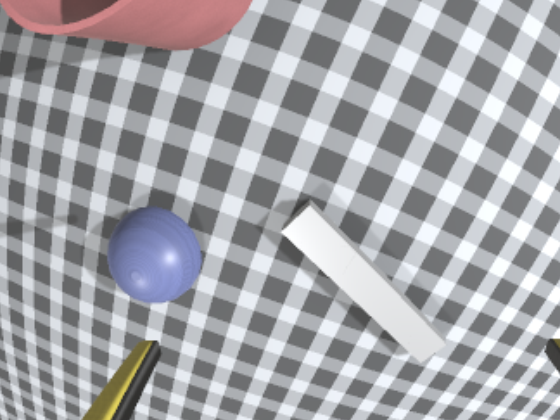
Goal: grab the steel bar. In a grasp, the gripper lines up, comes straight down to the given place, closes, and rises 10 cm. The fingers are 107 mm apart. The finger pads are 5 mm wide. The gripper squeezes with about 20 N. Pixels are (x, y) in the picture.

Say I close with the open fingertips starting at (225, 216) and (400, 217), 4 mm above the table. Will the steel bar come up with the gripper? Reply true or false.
false
